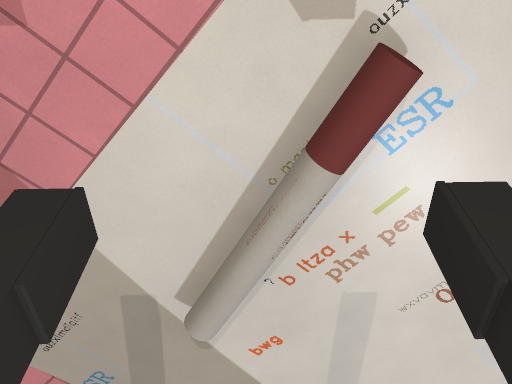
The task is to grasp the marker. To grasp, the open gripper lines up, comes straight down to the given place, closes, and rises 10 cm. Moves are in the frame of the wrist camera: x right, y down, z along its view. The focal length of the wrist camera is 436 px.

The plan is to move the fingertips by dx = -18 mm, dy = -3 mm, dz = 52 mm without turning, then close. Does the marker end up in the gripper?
No.

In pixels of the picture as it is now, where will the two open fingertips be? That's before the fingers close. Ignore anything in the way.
(96, 197) and (319, 193)

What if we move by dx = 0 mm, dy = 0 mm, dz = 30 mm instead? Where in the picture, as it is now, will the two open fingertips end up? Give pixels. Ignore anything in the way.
(129, 208) and (388, 204)

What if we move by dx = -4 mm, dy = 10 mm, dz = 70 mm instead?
(148, 229) and (348, 226)

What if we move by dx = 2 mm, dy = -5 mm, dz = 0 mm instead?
(98, 192) and (435, 187)

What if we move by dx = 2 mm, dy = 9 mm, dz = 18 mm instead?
(124, 241) and (410, 237)

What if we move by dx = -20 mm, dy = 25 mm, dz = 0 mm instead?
(5, 320) and (341, 316)

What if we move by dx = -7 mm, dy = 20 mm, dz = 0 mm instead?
(60, 295) and (396, 291)
